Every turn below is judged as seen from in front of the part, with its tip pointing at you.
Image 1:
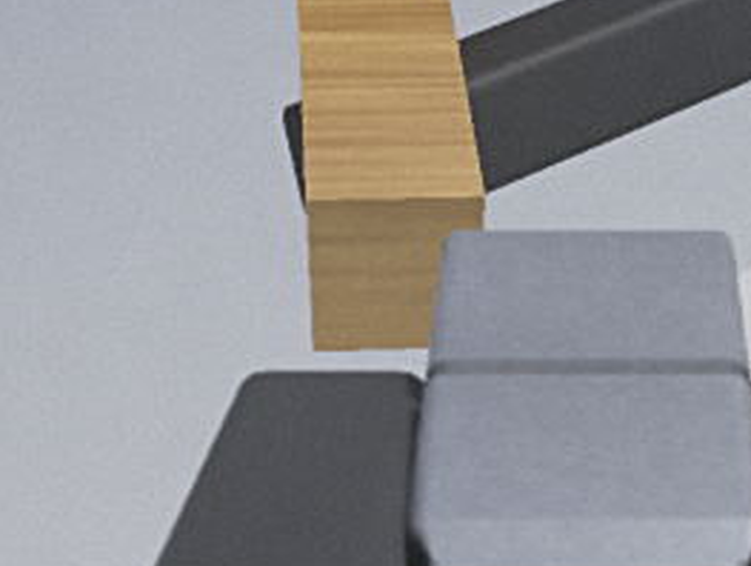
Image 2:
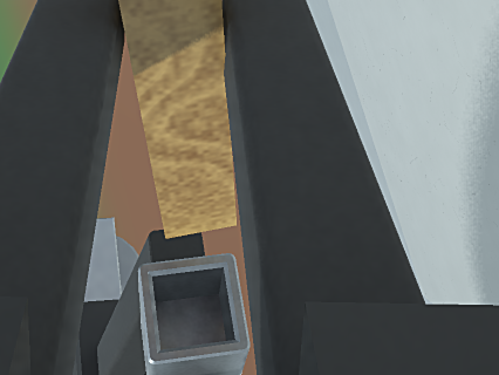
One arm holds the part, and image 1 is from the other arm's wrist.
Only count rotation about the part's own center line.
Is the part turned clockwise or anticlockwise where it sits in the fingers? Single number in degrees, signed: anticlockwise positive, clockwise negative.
-10
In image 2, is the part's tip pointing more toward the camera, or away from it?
Away
